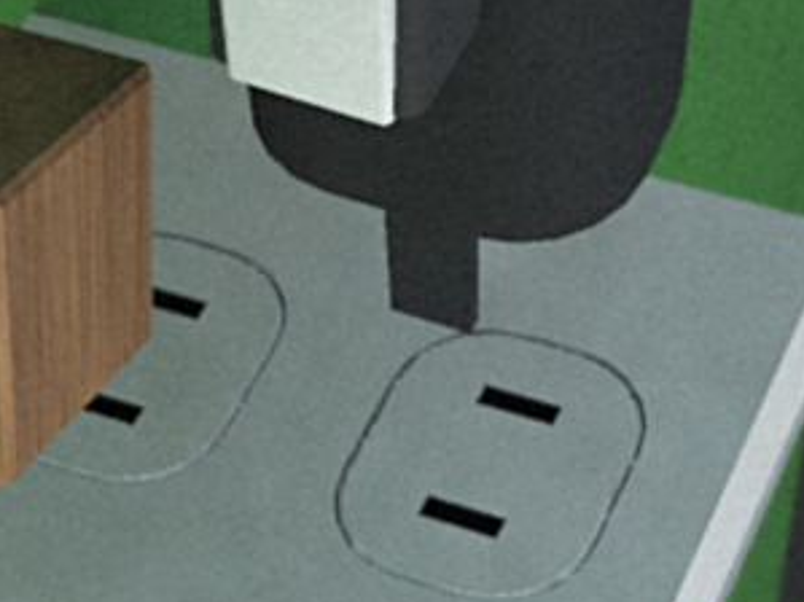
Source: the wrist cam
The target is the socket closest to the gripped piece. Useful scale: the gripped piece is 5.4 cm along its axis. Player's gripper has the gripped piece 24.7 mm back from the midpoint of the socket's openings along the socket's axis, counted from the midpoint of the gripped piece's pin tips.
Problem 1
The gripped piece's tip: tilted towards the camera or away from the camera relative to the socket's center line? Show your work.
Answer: If it were straight, the gripped piece would be seen about 45° from end-on
It's seen about 40° from end-on
Its rear end leans 45 - 40 = 5° towards the camera, so its tip points away from the camera
Answer: Away
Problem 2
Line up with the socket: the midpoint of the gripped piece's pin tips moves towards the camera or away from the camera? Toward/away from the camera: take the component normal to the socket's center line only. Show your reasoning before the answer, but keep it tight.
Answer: Tip at [467, 251], socket at [490, 460]
Gap along the axis ≈ 24.7 mm
Pushed straight in, it lands at [470, 468]
Its miss has a component of 8.0 px towards the camera
Scale that way ≈ 9.45 px/mm
Offset = 8.0 / 9.45 = 0.8 mm
Answer: Away
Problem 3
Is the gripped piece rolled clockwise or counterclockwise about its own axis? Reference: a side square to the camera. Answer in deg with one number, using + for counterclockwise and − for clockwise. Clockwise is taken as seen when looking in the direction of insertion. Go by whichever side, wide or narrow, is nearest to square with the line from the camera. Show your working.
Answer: Across its tip, its midline runs from [428, 239] to [507, 263]
Square to the camera, that would run from [425, 253] to [510, 250]
So it's rolled about 23° clockwise
Answer: -23
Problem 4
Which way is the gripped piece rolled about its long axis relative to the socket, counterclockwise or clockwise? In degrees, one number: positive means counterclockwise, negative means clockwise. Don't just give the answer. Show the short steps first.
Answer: Across its tip, its midline runs from [428, 239] to [507, 263]
Matched to the socket, that would run from [428, 239] to [507, 263]
So it's rolled about 0°
Answer: 0
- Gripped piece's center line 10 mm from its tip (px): [466, 155]
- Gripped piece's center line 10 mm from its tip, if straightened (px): [466, 146]
